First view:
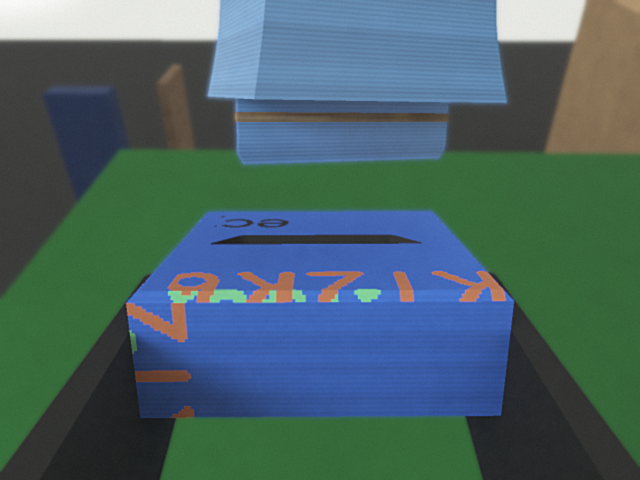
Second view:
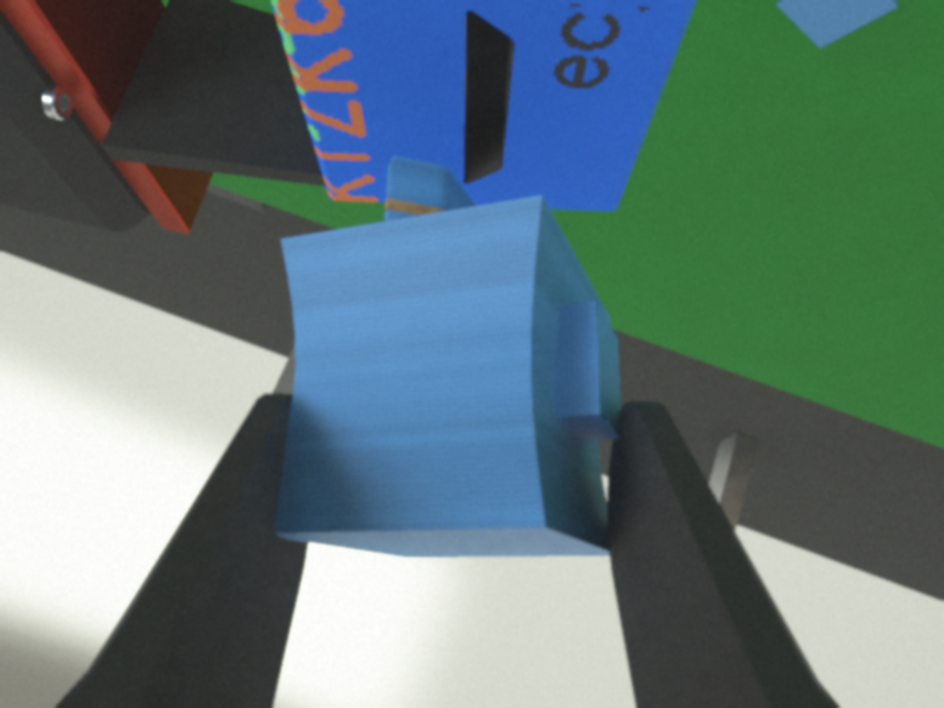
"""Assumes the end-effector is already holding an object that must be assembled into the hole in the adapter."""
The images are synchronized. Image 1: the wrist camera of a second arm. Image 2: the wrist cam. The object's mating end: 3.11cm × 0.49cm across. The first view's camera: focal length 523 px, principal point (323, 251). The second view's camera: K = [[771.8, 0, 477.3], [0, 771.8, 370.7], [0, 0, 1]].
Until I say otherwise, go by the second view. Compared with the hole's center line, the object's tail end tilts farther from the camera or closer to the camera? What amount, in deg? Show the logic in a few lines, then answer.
If it were straight, the object would be seen about 61° from end-on
It's seen about 62° from end-on
Its tail end leans 62 - 61 = 1° farther from the camera, so its leading end points closer to the camera
=> Farther, 1 degree
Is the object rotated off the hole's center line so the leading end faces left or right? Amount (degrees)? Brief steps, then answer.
Leading end at (465, 219)
30 mm back along its center line: (460, 474)
If it were straight, that would be at (456, 473)
The difference has a component of 3.8 px right
At about 9.5 px/mm, that's 3.8 / 9.5 = 0.4 mm
Its tail end leans asin(0.4 / 30) = 1° that way, so its leading end points left
=> Left, 1 degree
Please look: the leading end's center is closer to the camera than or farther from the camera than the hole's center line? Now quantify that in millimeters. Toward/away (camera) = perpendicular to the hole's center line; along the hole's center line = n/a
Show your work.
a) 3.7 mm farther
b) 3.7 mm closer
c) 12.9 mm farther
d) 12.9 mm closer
The second view: leading end at (465, 219), hole at (486, 112)
The first view: leading end at (342, 159), hole at (316, 239)
Let g be the gap along the axis, d the offset away from the second view's camera, and s the offset to the right in the second view
s ≈ -2.0 mm
In the second view it looks 12.0 mm out along the axis: 0.8 g + 0.6 d + 0.01 s = 12.0
In the first view it looks 3.7 mm across the axis (right is positive): 1.0 d = 3.7
Solving: g = 12.2 mm, d = 3.7 mm
=> a
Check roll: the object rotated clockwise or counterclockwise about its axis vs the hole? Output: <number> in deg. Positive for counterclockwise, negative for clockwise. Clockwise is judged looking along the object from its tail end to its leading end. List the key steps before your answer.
Across its leading end, its midline runs from (447, 223) to (484, 216)
Matched to the hole, that would run from (445, 219) to (485, 220)
So it's rolled about 21° counterclockwise
=> 21
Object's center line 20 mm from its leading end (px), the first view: (346, 4)
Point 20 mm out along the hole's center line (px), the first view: (315, 102)
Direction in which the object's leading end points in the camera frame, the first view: [-0.02, 0.96, 0.29]
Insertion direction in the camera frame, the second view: [0.03, -0.95, 0.32]
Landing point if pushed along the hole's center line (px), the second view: (469, 130)
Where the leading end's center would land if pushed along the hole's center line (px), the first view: (341, 242)
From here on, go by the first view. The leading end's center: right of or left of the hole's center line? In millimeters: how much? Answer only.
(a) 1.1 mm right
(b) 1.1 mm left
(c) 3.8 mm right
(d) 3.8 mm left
c
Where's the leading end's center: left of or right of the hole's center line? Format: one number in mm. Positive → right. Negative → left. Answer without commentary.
3.8
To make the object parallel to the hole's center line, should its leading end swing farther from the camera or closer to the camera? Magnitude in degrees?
Farther, 1 degree
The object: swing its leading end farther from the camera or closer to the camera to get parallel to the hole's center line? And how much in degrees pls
Farther, 1 degree
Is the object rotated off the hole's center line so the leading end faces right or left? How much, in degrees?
Left, 1 degree
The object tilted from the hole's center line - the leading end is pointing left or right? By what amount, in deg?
Left, 1 degree
